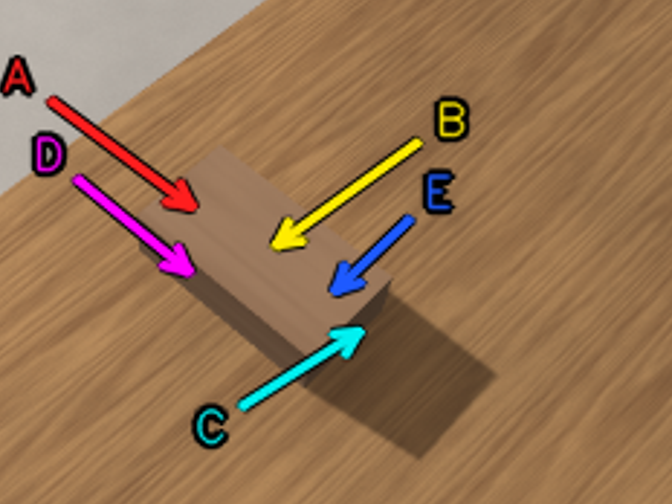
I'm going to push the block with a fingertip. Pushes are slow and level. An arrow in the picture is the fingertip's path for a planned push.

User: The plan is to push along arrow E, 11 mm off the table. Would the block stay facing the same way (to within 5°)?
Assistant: No.
